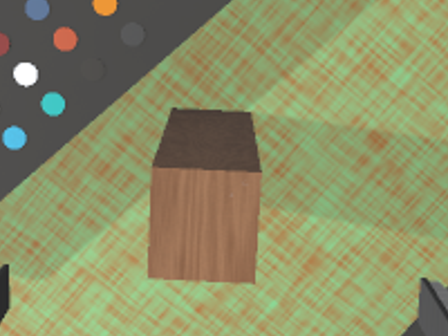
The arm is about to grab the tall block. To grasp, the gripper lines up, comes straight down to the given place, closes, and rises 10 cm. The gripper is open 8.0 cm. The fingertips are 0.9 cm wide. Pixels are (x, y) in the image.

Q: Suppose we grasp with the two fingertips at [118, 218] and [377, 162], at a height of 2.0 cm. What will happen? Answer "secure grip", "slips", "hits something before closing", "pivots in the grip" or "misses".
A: secure grip
